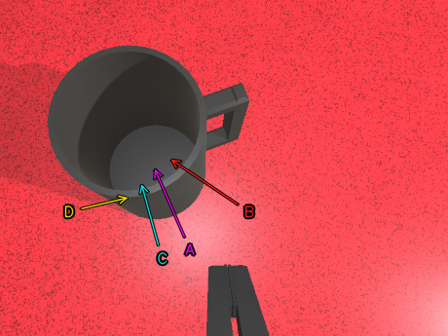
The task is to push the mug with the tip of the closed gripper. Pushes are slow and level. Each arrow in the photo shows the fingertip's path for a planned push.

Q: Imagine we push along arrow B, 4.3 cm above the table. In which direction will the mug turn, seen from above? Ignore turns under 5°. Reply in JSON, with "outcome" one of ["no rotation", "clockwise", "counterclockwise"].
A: {"outcome": "no rotation"}
